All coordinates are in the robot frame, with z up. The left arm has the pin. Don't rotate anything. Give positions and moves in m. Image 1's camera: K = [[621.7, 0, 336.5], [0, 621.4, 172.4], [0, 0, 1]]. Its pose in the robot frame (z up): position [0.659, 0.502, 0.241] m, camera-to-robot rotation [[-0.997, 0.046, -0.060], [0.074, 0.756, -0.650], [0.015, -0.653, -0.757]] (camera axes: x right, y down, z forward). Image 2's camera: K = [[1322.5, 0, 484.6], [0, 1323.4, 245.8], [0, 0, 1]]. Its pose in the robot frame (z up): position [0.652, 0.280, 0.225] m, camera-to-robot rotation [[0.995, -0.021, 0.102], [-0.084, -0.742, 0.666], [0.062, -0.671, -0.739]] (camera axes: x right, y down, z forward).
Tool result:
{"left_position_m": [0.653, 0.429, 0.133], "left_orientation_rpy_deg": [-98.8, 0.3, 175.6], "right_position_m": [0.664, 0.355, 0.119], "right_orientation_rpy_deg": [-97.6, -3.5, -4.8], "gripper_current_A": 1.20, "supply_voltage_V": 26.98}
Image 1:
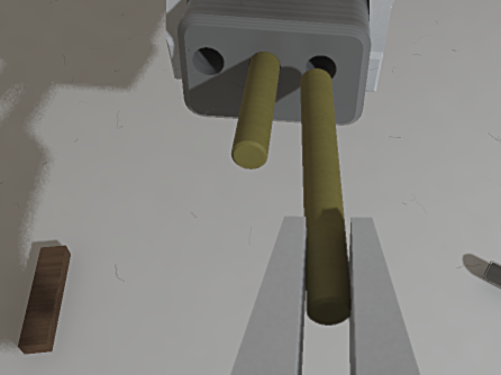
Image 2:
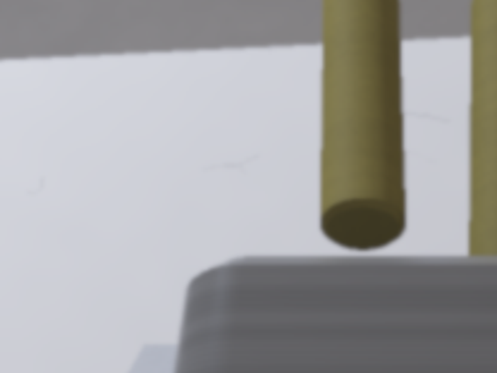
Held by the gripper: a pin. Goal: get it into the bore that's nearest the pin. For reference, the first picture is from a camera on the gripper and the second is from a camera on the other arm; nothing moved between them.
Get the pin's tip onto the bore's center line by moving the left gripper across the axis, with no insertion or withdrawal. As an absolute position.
[0.652, 0.429, 0.131]

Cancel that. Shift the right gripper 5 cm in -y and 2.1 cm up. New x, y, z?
[0.664, 0.305, 0.140]
